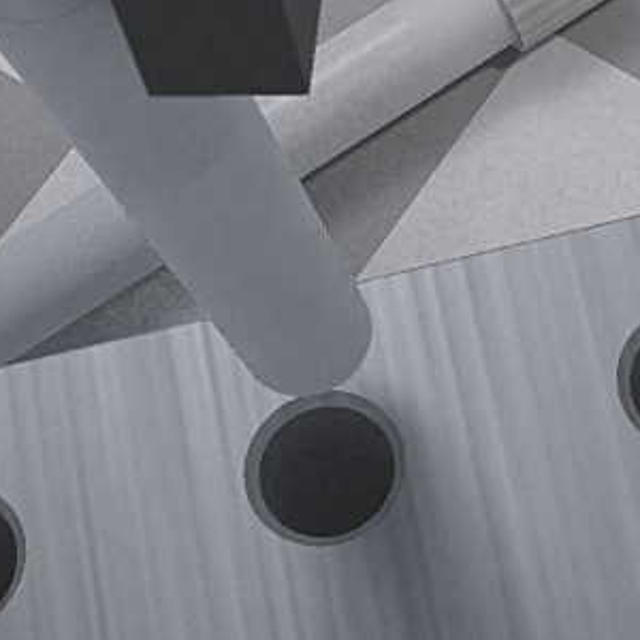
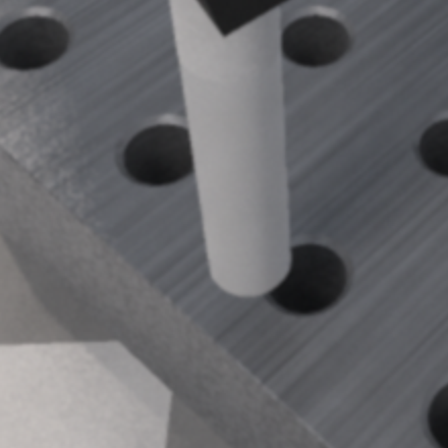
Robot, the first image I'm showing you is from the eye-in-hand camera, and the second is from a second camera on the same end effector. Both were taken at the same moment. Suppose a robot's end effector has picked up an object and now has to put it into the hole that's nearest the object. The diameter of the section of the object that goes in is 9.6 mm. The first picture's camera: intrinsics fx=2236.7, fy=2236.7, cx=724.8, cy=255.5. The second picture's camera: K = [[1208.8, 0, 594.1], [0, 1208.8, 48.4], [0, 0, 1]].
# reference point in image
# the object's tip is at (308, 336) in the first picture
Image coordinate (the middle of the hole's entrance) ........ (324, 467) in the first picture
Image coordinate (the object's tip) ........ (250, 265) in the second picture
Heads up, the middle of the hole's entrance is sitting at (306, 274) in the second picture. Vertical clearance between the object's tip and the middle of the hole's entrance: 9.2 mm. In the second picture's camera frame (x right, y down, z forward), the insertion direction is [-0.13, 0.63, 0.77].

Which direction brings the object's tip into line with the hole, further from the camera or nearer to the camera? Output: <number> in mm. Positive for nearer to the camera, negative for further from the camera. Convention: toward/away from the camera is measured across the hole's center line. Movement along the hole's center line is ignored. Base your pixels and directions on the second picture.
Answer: -2.5
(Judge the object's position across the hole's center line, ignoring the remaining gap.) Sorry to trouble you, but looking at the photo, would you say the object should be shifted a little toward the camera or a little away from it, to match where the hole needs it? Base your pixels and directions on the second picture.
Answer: away
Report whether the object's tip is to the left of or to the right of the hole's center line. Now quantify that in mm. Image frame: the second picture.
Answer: 6.6 mm left
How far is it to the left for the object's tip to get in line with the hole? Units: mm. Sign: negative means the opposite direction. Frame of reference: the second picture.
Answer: -6.6
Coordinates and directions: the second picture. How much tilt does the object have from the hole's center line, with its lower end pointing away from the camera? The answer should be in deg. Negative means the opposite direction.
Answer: -1
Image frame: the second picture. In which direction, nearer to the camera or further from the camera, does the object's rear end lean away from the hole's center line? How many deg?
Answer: 1° further
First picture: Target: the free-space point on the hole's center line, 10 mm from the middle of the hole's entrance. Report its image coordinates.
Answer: (297, 426)
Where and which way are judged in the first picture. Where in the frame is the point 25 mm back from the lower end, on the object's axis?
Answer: (228, 214)
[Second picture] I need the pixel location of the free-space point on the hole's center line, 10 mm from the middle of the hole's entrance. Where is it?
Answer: (302, 235)
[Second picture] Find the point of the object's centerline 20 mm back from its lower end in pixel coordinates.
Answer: (241, 171)
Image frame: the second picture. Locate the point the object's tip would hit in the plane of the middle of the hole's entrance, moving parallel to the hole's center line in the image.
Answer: (257, 300)
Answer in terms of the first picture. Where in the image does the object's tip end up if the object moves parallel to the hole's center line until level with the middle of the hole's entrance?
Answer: (332, 377)
